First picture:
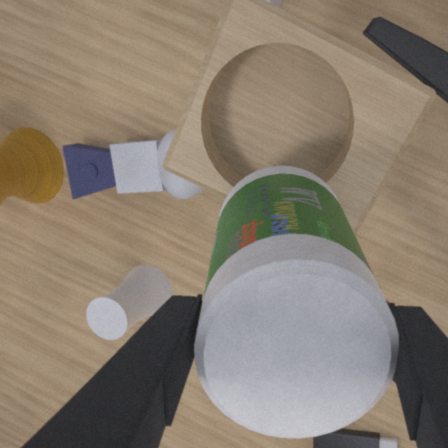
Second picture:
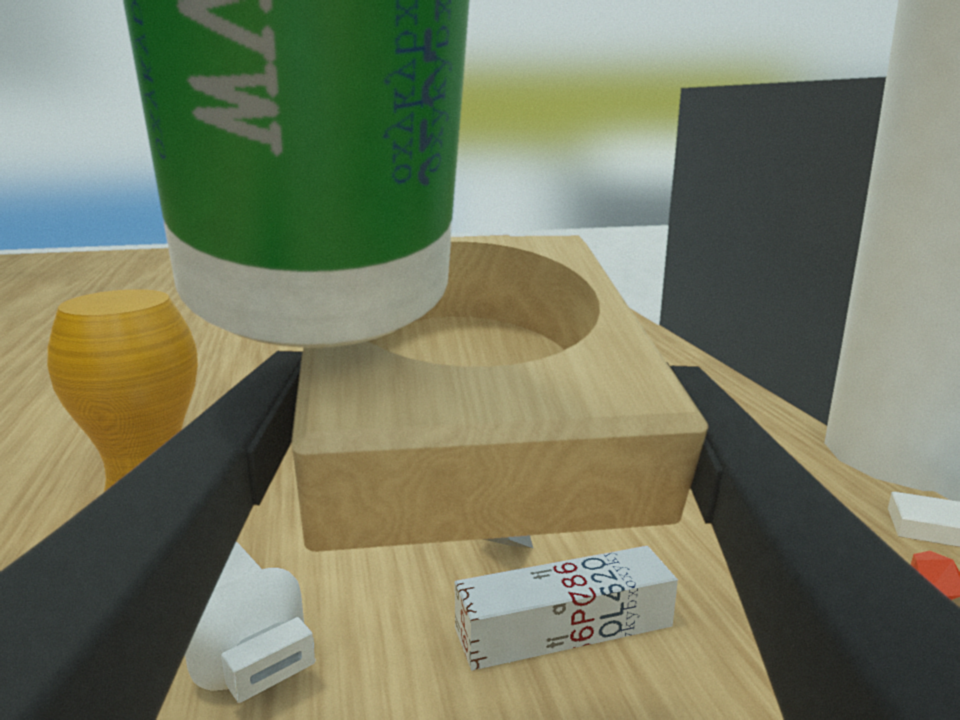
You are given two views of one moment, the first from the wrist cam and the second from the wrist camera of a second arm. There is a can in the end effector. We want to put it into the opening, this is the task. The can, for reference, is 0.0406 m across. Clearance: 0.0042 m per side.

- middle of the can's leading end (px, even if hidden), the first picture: (280, 227)
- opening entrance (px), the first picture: (276, 126)
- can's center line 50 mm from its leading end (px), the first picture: (288, 288)
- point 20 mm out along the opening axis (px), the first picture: (274, 137)
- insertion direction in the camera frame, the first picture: [0.06, -0.43, 0.90]
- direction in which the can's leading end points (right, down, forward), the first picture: [0.00, -0.42, 0.91]
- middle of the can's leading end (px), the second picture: (317, 279)
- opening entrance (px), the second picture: (468, 294)
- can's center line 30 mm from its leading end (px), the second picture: (307, 79)
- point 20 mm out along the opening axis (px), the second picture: (473, 190)
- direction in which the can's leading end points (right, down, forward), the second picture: [-0.09, 0.81, 0.58]
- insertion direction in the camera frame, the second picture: [-0.05, 0.84, 0.54]
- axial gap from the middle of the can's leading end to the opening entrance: 10.9 mm
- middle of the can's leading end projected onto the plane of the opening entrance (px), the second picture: (322, 339)
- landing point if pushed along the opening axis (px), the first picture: (281, 217)

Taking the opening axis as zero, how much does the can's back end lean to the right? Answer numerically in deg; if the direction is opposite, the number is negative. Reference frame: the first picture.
4

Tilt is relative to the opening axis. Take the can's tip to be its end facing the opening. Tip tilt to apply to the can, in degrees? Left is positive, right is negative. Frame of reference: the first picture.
-4°

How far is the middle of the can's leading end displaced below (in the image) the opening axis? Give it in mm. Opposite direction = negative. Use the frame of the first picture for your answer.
30.0

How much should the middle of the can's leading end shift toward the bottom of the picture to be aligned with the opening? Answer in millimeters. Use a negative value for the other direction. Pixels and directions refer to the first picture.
-30.0

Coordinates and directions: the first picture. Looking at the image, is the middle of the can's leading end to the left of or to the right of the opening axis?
right

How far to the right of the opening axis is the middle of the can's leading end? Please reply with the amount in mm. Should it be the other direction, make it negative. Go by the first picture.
2.1

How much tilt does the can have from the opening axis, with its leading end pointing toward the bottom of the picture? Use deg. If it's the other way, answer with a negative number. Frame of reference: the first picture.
0

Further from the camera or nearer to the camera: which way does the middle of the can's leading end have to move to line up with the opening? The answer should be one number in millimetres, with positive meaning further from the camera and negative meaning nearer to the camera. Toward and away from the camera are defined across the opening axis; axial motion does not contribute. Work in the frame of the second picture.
15.8
